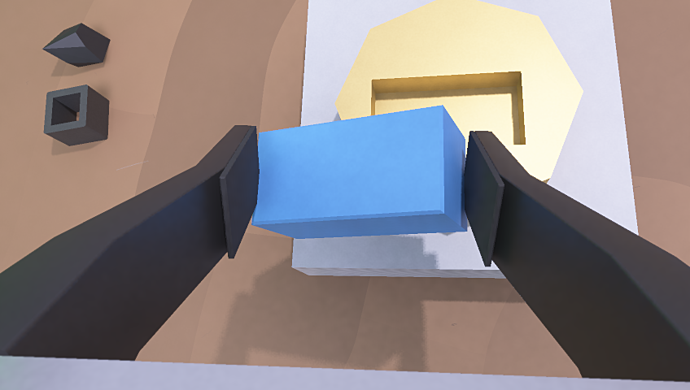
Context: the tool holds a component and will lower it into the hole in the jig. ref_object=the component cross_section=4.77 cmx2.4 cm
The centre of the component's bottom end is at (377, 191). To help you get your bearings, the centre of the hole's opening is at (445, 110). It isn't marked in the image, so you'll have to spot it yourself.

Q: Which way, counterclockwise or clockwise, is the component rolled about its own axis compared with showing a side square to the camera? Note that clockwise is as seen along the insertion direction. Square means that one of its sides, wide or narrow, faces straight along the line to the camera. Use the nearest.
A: Counterclockwise
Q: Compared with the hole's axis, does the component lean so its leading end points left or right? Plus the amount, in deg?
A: 14.9 degrees right
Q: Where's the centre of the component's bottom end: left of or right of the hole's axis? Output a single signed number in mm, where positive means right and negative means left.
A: -23.0
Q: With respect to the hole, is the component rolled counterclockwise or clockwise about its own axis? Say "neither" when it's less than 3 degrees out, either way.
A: neither
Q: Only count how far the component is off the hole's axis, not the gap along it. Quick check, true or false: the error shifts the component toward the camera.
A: True
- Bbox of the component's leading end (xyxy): [300, 141, 465, 236]
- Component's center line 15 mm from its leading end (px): (354, 177)
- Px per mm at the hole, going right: 3.1
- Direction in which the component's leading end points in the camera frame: [0.43, 0.23, 0.87]
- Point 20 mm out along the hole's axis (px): (445, 81)
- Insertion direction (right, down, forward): [0.18, 0.27, 0.95]
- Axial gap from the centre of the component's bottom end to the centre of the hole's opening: 28.0 mm
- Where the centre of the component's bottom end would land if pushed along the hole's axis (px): (388, 215)
